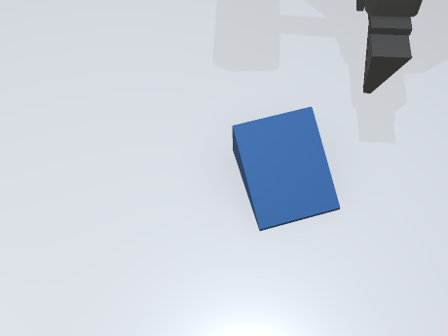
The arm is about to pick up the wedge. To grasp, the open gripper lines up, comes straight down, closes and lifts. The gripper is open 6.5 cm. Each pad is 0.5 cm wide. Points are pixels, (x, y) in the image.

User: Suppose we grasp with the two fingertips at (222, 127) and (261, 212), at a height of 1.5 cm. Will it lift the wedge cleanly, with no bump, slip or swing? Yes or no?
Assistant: No
